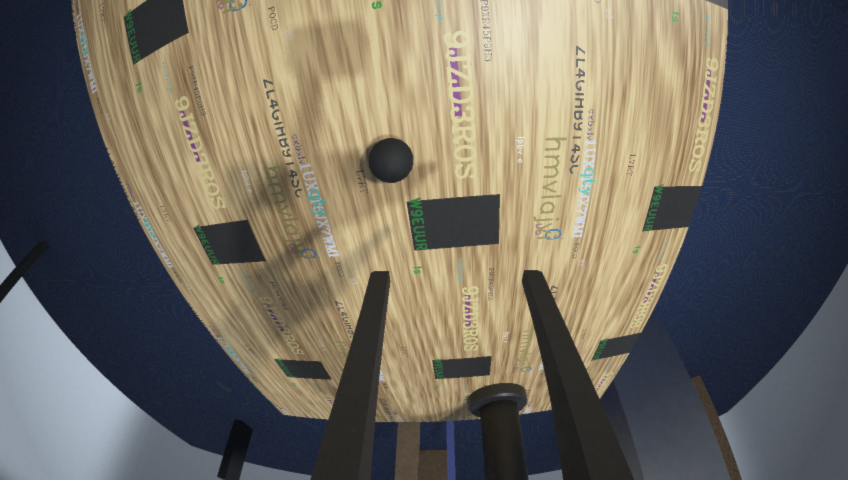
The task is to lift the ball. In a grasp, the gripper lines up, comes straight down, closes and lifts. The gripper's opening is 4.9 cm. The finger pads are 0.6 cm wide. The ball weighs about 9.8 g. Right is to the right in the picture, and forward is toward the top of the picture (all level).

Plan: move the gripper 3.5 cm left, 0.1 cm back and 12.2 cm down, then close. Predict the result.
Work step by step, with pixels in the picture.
Open fingertips: [358, 157] and [429, 156]
Their height above the table: 1.7 cm
Way in: clear.
The fingers overlap it by 1.5 cm from their tips.
Width at the pads: 3.0 cm
Once gripped, the pads press on it about 10° from head-on.
Weight: about 9.8 g
Center of mass: [390, 160], 0.3 cm horizontally from the middle of where it's gripped
The pads can hold that.
Answer: It's held firmly, and lifts cleanly.

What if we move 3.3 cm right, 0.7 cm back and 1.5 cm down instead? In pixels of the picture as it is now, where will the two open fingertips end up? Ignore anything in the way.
[473, 263] and [581, 261]

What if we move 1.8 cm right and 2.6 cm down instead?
[437, 235] and [547, 236]

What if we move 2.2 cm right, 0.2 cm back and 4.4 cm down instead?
[445, 216] and [544, 217]

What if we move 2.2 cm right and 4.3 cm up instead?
[457, 381] and [616, 366]

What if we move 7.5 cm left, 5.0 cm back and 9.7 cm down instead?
[306, 235] and [371, 235]

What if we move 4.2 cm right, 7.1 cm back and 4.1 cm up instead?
[488, 449] and [585, 436]

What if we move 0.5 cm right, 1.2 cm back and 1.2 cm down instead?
[407, 278] and [522, 277]

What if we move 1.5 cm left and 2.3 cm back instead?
[357, 316] and [476, 317]
